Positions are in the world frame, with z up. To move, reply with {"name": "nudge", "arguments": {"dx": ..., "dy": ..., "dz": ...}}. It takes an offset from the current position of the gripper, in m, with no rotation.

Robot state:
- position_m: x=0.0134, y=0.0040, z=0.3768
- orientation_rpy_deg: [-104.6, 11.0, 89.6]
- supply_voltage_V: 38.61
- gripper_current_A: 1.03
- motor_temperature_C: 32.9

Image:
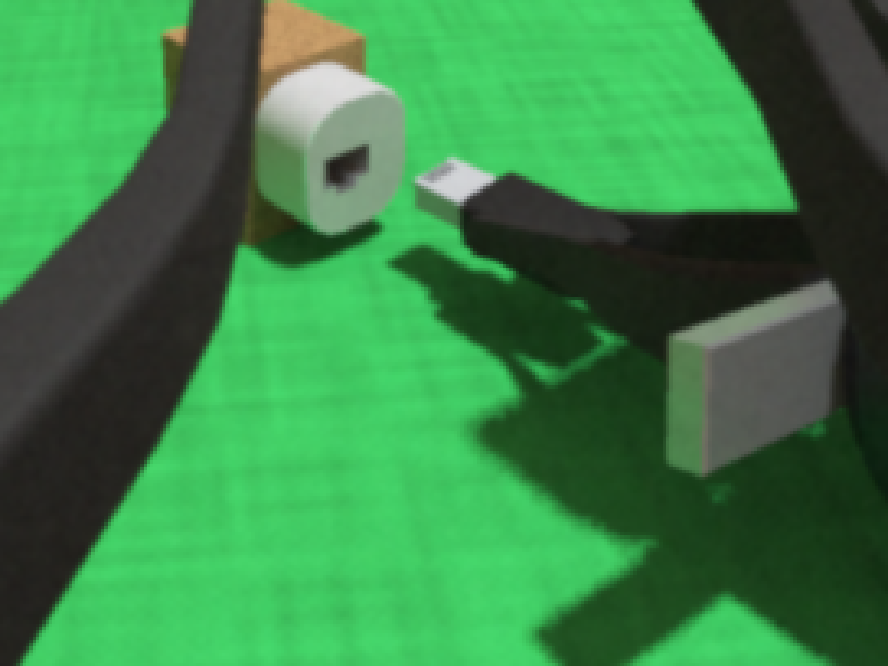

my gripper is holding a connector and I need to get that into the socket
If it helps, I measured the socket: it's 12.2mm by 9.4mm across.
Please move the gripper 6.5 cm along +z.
{"name": "nudge", "arguments": {"dx": 0.0000, "dy": 0.0000, "dz": 0.0650}}
